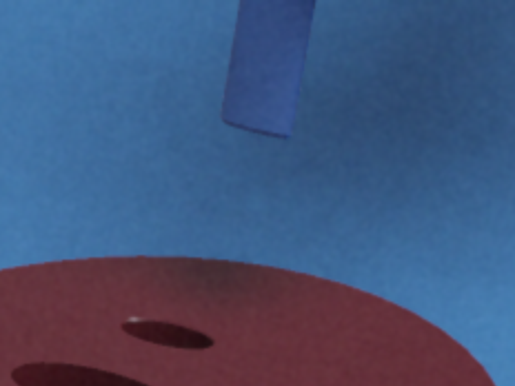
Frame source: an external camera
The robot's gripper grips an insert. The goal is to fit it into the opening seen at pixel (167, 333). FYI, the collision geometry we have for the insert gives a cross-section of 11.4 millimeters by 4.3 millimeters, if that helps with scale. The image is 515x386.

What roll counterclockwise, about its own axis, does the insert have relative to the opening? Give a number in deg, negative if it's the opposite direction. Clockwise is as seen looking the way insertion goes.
-16
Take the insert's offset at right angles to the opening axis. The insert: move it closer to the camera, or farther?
Closer
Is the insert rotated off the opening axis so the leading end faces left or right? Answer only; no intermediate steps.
left
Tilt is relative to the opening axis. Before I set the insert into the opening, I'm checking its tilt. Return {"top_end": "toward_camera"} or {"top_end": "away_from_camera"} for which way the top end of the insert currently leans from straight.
{"top_end": "away_from_camera"}
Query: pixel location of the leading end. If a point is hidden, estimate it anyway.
(254, 130)
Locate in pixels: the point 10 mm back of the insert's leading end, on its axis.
(269, 45)
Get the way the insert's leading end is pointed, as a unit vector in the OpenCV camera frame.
[-0.13, 0.94, 0.32]
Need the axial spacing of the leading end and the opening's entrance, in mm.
25.2 mm
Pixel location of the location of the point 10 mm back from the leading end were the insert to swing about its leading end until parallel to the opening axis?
(255, 49)
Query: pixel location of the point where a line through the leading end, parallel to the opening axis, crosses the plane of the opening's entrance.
(253, 321)
